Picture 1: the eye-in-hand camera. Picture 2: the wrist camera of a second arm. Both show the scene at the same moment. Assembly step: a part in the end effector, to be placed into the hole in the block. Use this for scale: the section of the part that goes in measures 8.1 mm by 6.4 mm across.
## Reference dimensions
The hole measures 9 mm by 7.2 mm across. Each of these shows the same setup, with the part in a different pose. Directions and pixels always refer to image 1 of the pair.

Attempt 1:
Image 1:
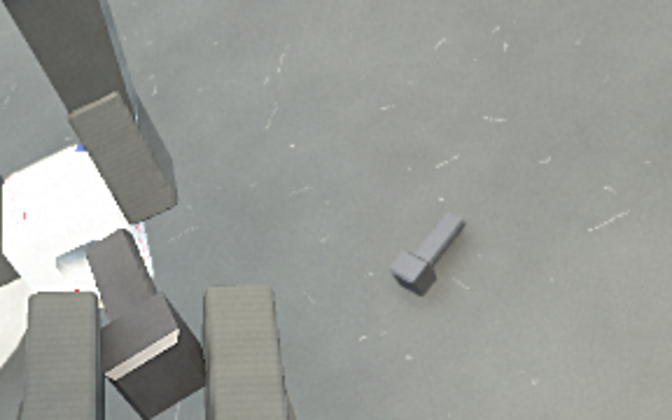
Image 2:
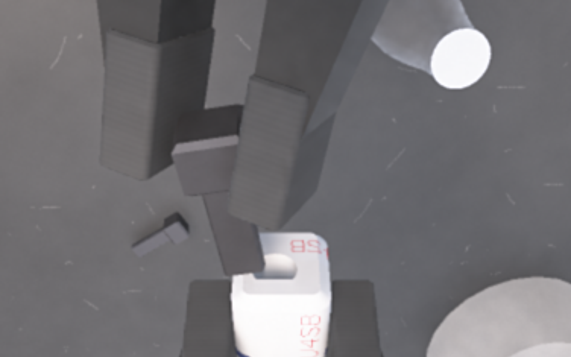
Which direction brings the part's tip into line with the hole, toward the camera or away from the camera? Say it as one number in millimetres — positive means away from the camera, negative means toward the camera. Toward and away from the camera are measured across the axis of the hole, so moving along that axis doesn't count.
+3.9
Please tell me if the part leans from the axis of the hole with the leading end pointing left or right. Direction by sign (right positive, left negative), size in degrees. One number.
-8
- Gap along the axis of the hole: 2.8 mm

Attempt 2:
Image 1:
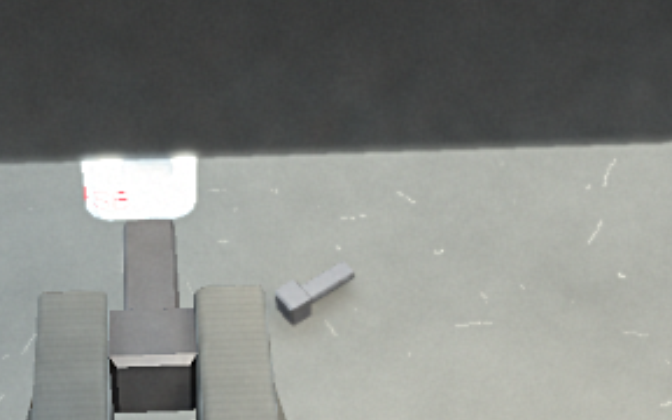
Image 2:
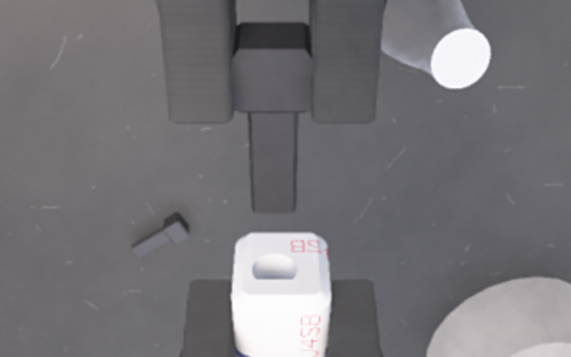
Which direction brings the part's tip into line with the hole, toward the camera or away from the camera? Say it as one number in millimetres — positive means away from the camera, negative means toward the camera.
0.0
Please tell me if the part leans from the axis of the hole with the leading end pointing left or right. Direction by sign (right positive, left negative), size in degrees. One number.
0
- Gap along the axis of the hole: 16.0 mm

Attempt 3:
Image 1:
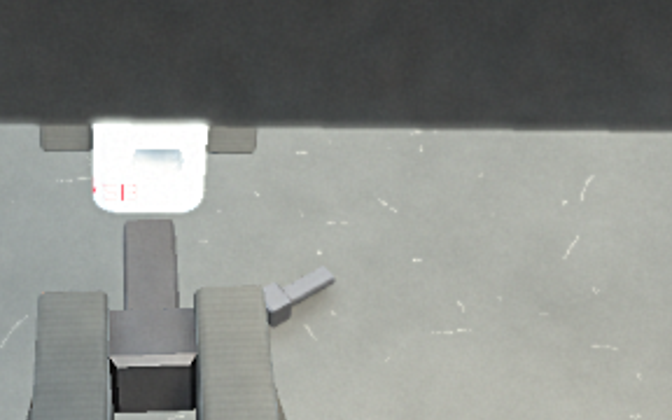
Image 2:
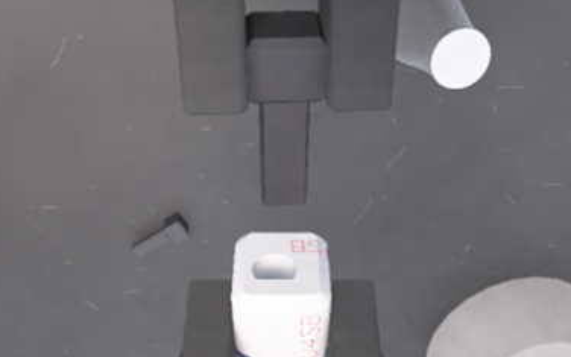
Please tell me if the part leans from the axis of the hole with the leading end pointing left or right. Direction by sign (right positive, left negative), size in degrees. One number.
0
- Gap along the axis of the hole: 17.7 mm

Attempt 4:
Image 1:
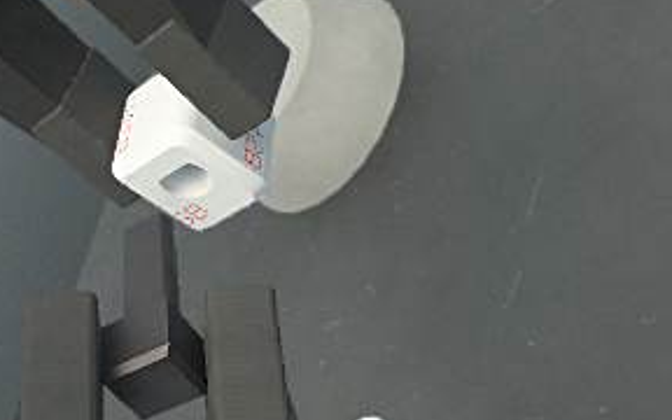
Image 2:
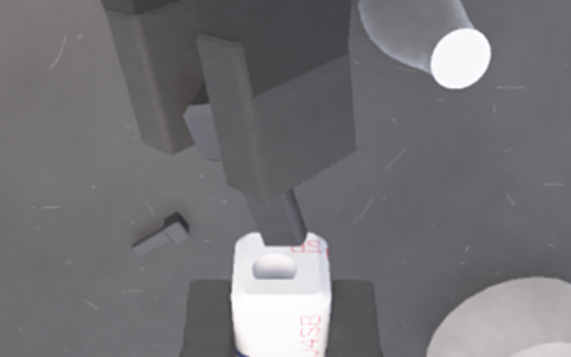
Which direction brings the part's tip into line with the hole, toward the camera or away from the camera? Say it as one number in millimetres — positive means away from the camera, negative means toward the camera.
+0.4
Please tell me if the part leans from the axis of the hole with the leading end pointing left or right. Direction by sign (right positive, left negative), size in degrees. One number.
-8
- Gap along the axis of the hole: 11.4 mm
